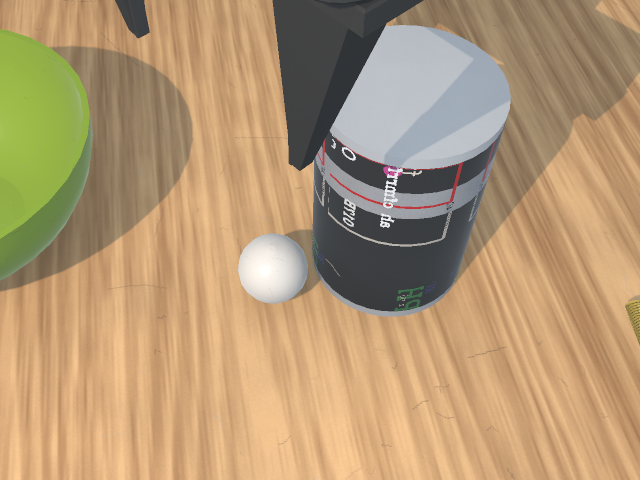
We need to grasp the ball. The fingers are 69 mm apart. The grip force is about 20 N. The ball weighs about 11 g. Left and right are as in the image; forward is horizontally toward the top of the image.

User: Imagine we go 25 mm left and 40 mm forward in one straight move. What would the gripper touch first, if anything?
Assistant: Nothing
